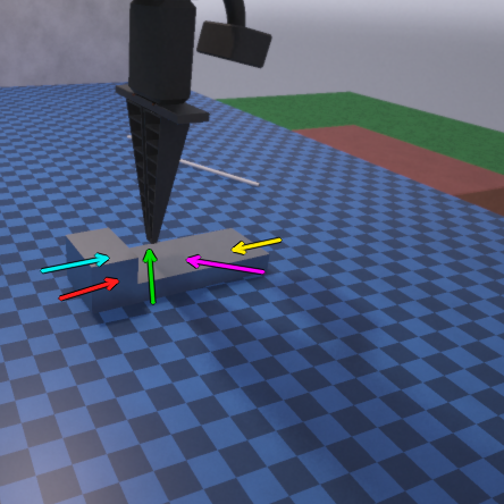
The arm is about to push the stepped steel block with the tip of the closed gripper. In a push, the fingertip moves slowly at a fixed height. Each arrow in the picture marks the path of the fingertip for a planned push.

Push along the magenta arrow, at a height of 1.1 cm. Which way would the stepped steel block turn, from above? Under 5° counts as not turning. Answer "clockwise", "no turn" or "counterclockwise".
counterclockwise
